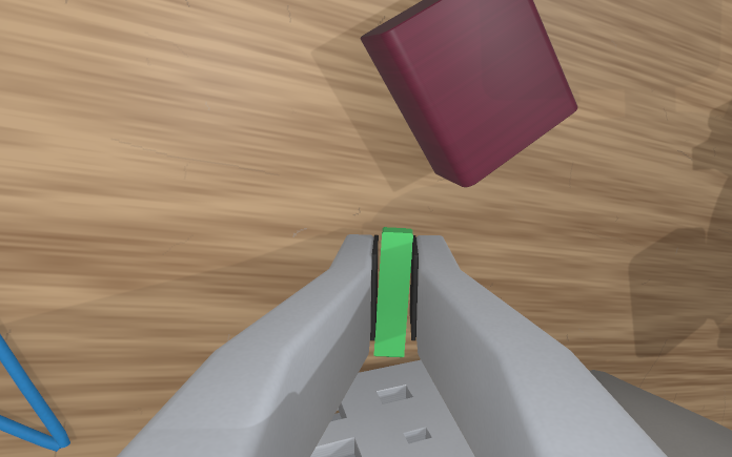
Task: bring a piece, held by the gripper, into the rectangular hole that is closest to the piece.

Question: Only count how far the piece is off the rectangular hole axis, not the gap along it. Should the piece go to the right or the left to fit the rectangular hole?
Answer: It should go to the right.

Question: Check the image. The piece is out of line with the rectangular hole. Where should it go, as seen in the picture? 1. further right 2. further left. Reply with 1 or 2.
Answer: 1

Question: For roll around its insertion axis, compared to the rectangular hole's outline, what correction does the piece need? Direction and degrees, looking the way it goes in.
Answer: Counterclockwise 19°

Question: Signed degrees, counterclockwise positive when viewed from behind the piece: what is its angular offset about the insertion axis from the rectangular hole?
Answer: -19

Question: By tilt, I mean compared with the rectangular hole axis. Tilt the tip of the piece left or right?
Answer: Right

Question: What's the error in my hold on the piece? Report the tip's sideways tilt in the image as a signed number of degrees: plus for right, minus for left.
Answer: -3°

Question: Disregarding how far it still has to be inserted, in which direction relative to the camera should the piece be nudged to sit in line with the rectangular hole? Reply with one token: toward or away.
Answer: toward
